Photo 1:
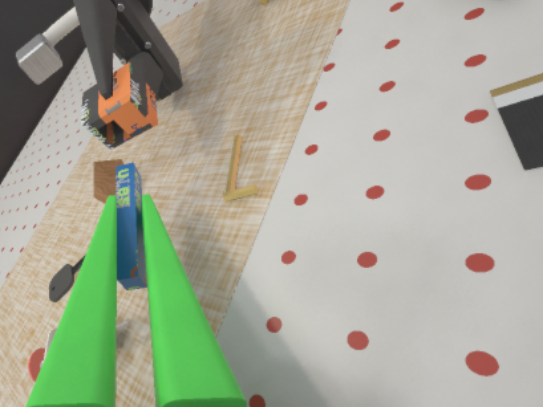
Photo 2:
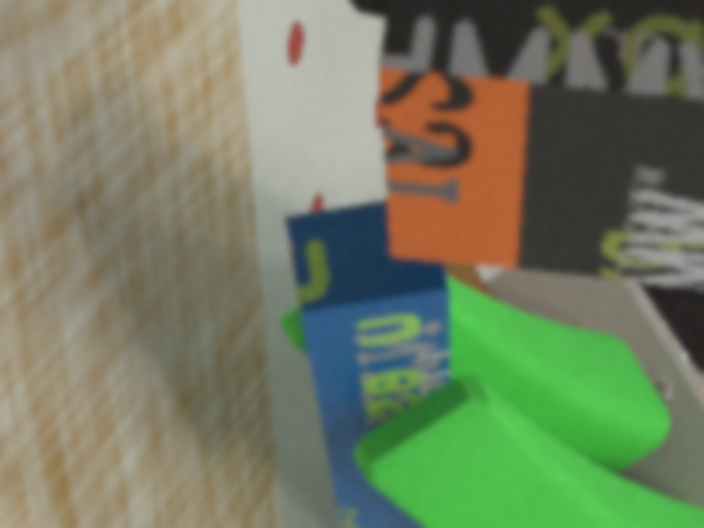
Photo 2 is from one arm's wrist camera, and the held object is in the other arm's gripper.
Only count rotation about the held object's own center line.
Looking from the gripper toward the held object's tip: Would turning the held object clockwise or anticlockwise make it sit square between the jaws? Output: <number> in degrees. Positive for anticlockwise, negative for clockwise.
-18
